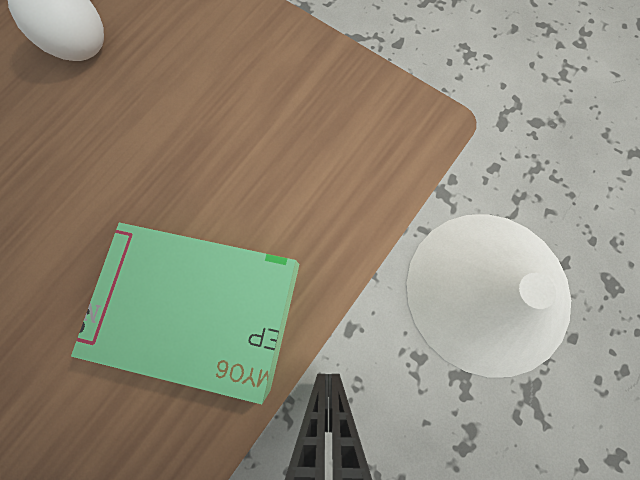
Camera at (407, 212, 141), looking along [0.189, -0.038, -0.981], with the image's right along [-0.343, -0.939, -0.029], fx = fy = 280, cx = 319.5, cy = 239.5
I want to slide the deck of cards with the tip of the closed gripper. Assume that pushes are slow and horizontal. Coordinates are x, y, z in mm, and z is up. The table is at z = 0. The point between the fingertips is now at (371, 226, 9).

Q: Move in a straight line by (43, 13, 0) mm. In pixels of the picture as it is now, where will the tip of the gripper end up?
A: (268, 300)

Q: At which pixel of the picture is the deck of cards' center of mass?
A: (194, 306)

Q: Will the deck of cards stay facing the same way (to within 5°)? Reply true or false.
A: false
